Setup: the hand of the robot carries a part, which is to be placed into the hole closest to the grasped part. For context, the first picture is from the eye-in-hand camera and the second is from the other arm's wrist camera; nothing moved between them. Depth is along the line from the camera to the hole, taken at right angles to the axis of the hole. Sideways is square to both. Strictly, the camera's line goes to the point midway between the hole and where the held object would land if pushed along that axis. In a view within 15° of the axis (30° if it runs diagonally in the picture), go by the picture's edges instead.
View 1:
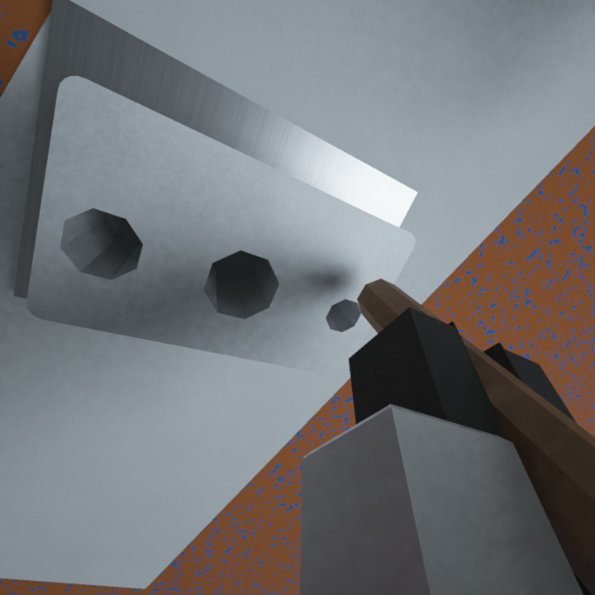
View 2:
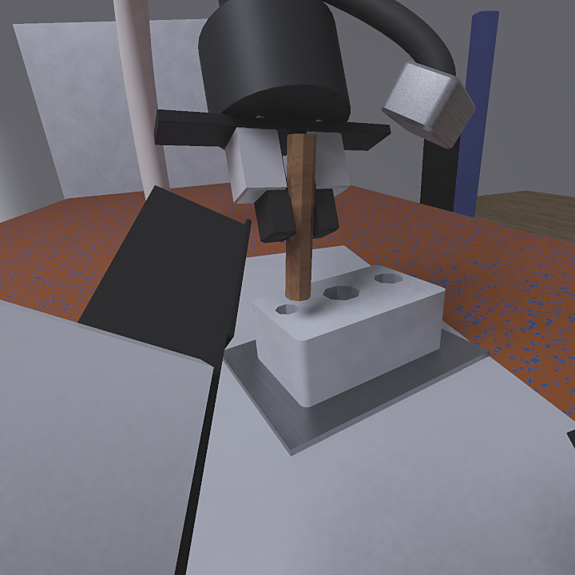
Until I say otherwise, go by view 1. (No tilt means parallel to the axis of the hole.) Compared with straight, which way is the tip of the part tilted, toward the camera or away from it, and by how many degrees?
Away from the camera, 5°
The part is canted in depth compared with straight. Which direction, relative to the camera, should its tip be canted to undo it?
Toward the camera
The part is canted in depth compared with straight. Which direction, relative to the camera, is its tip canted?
Away from the camera
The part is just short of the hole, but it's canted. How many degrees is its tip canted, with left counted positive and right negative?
-2°
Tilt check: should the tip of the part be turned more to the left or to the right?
left
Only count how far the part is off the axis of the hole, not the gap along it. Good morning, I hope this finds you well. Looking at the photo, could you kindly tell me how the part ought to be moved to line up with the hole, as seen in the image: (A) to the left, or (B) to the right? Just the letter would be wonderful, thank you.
A
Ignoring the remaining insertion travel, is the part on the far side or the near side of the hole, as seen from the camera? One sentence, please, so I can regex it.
It is on the near side.
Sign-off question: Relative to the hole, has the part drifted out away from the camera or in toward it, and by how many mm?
In toward the camera, 6.1 mm
